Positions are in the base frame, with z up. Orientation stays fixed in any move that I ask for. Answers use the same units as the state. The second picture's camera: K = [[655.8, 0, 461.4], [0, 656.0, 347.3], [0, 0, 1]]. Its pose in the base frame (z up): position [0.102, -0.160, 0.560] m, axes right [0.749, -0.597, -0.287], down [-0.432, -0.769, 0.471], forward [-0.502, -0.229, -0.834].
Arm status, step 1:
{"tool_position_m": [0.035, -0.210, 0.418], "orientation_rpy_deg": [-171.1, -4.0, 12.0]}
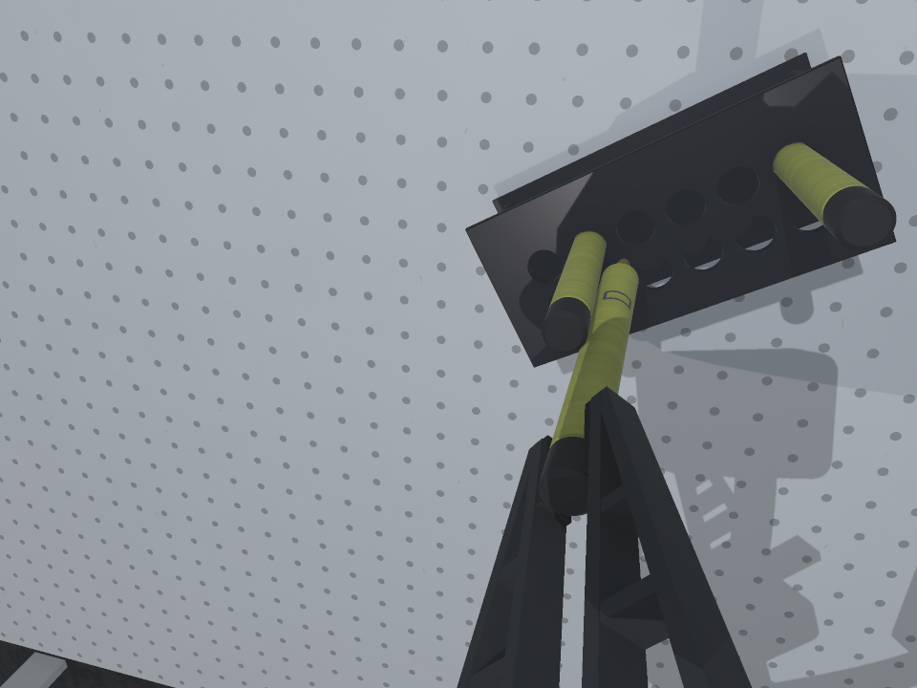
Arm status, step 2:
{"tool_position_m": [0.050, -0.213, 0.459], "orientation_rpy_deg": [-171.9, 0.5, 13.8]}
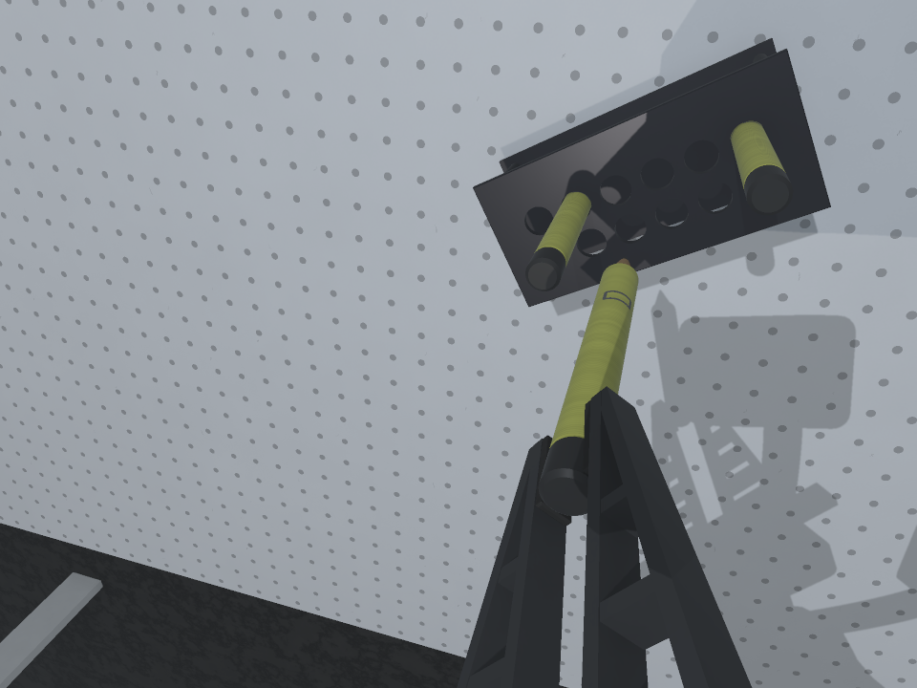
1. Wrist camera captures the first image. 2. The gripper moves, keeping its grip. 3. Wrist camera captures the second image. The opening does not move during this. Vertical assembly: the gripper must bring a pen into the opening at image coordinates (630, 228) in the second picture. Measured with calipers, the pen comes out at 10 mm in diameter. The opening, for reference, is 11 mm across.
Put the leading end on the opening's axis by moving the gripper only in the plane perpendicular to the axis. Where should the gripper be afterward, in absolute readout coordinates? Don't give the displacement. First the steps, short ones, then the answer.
Now at [0.050, -0.213, 0.459]
Move by [-0.004, -0.004, 0.000]
x: 0.050 - 0.004 = 0.046
y: -0.213 - 0.004 = -0.217
z: 0.459 + 0.000 = 0.459
So: [0.046, -0.217, 0.459]
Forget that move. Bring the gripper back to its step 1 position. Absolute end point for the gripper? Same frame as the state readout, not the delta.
[0.035, -0.210, 0.418]
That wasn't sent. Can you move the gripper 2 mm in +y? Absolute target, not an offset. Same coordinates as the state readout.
[0.050, -0.211, 0.459]
